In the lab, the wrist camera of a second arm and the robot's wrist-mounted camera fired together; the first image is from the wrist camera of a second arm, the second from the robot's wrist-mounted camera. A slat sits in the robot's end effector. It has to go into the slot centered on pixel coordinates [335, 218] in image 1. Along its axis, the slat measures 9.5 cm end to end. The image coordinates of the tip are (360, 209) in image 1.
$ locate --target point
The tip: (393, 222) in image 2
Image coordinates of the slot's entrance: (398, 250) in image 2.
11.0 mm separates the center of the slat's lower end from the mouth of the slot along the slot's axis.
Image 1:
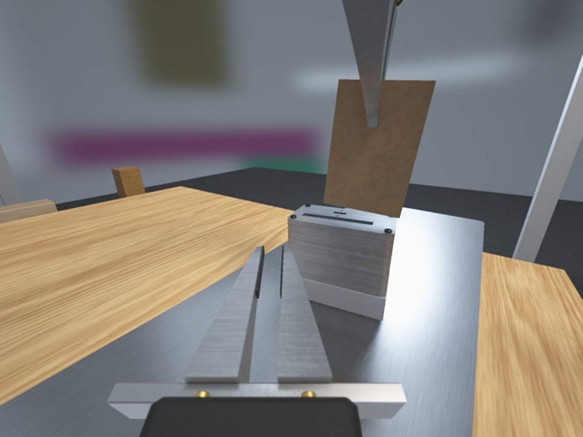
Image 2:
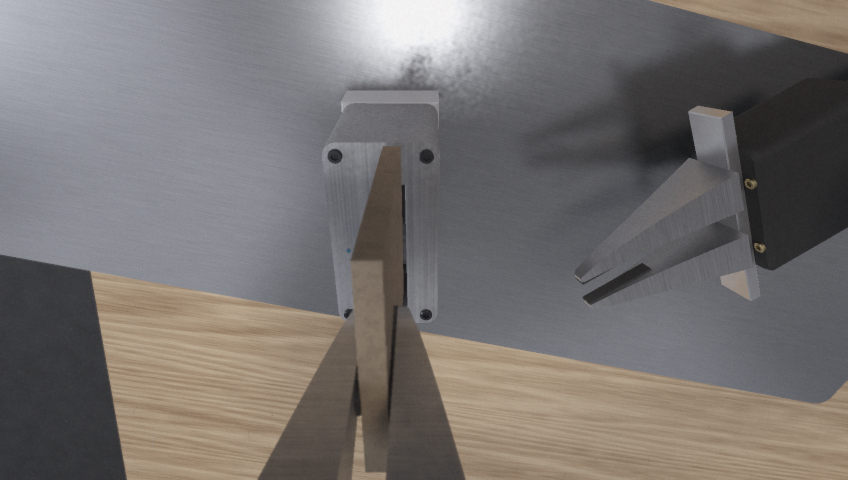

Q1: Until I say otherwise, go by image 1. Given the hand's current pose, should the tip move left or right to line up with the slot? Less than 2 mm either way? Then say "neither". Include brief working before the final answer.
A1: Tip at (360, 209), slot at (335, 218)
Gap along the axis ≈ 11.0 mm
Pushed straight in, it lands at (359, 221)
Its miss has a component of 23.5 px right
Scale that way ≈ 1.17 px/mm
Offset = 23.5 / 1.17 = 20.1 mm
Final answer: left
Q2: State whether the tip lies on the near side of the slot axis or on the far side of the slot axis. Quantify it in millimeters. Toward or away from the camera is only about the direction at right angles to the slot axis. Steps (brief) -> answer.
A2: Image 1: tip at (360, 209), slot at (335, 218)
Image 2: tip at (393, 222), slot at (398, 250)
Let g be the gap along the axis, d the offset away from image 1's camera, and s the offset to the right in image 1
s ≈ 20.1 mm
In image 1 it looks 8.8 mm out along the axis: 0.94 g + 0.35 d - 0.02 s = 8.8
In image 2 it looks -2.9 mm across the axis (right is positive): -0.95 d - 0.3 s = -2.9
Solving: g = 11.0 mm, d = -3.3 mm
Final answer: 3.3 mm to the near side
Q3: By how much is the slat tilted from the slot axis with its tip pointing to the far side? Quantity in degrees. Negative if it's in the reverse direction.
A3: 2
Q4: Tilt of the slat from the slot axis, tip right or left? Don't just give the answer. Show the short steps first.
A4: Tip at (360, 209)
50 mm back along its center line: (371, 148)
If it were straight, that would be at (365, 147)
The difference has a component of 5.9 px right
At about 1.36 px/mm, that's 5.9 / 1.36 = 4.3 mm
Its tail end leans asin(4.3 / 50) = 5° that way, so its tip points left
Final answer: left
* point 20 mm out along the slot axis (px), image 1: (336, 196)
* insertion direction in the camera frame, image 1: [0.01, 0.94, 0.35]
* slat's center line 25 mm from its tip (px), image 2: (390, 248)
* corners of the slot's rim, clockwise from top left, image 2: (387, 185), (404, 185), (407, 307), (392, 307)
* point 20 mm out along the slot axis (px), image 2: (395, 275)
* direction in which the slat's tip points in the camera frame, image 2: [0.00, -0.43, 0.90]
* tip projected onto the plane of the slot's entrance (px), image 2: (395, 209)
